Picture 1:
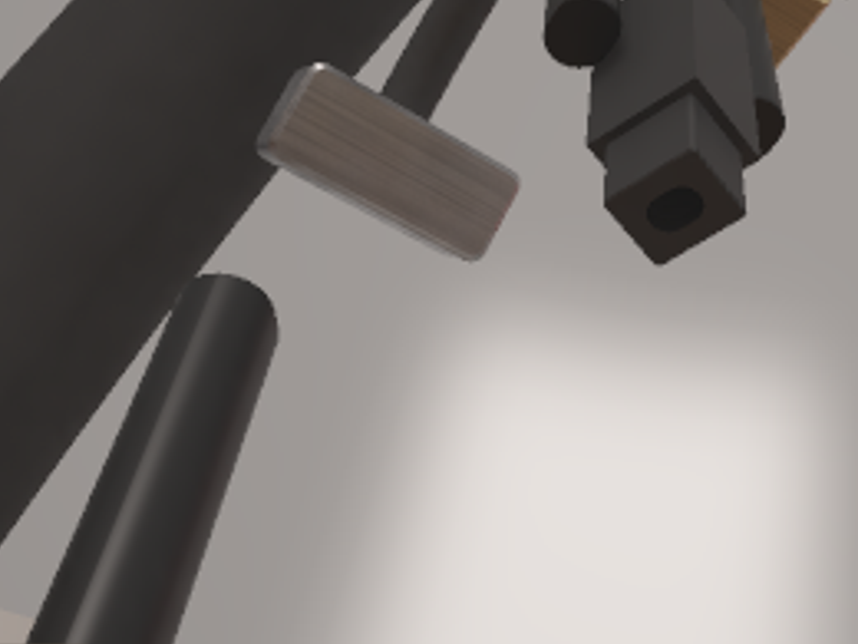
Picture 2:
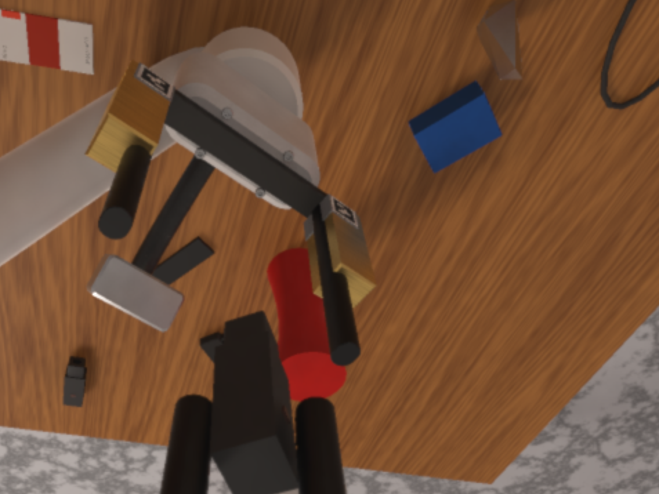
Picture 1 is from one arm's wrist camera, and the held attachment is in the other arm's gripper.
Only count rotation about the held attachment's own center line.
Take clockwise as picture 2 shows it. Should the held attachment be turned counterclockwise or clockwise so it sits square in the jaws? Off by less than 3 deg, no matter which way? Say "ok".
Clockwise
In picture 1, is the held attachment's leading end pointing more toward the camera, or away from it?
Toward
